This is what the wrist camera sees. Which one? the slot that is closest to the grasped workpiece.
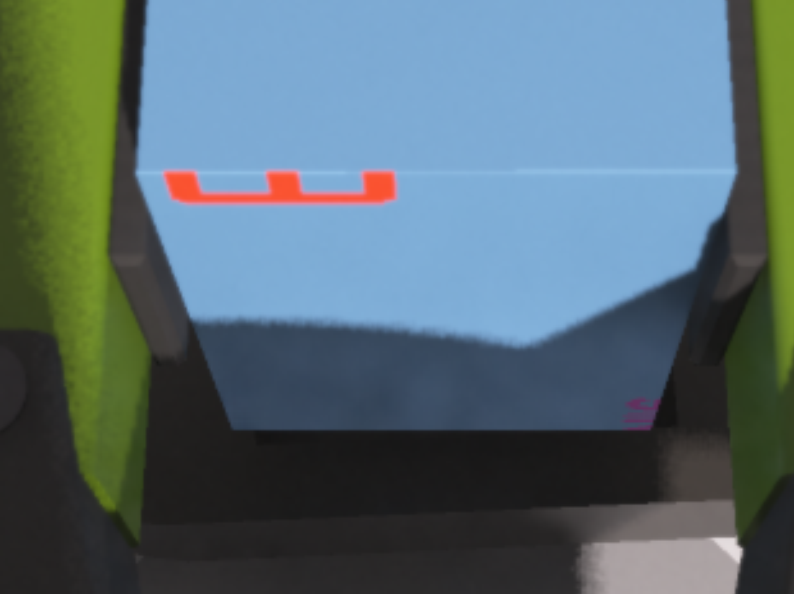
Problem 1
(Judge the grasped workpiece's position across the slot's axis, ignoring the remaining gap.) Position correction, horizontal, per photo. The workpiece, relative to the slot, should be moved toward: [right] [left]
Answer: Right
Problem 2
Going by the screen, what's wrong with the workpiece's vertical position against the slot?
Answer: It's low
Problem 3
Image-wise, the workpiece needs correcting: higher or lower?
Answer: Higher
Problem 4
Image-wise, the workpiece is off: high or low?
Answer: Low
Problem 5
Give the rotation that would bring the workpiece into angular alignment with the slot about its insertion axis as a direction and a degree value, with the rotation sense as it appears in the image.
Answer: anticlockwise 2.5 deg
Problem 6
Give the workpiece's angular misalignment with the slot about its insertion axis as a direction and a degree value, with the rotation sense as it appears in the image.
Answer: clockwise 2.5 deg
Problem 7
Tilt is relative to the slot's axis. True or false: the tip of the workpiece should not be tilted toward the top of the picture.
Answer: False
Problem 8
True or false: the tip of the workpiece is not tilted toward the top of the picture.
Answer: True
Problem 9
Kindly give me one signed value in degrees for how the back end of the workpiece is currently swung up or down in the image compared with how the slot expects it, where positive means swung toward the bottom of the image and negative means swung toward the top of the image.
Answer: -2.2°
